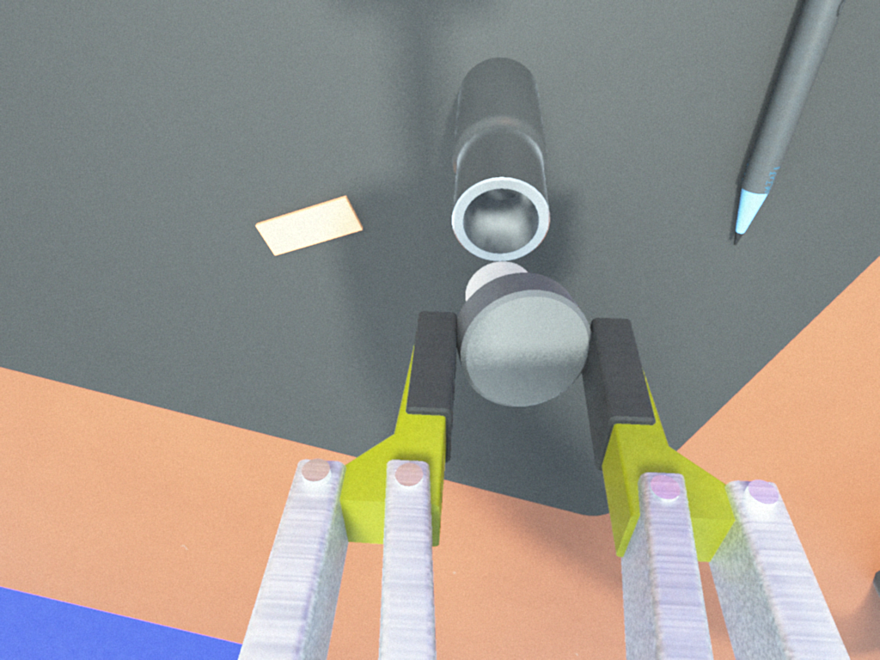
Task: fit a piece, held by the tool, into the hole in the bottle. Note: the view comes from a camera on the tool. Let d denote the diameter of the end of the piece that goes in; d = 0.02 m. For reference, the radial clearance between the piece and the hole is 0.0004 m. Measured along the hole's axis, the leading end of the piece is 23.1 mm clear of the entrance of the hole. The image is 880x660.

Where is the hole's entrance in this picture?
(500, 222)

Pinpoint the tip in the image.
(500, 294)

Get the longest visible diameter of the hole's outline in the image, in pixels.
76

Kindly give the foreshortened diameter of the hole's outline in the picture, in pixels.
65

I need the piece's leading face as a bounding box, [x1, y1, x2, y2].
[465, 261, 534, 325]

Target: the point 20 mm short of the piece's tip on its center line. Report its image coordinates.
(517, 330)

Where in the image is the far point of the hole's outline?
(501, 253)

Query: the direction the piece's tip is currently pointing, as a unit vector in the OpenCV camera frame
[-0.11, -0.47, 0.88]

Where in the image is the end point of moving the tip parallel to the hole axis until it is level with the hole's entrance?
(499, 242)

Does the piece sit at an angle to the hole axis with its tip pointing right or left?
Left

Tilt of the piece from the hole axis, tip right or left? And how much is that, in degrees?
11° left

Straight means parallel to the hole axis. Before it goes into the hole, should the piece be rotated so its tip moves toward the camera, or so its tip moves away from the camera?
It should be rotated so its tip moves toward the camera.

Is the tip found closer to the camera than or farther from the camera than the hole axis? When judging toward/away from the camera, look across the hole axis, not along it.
Farther
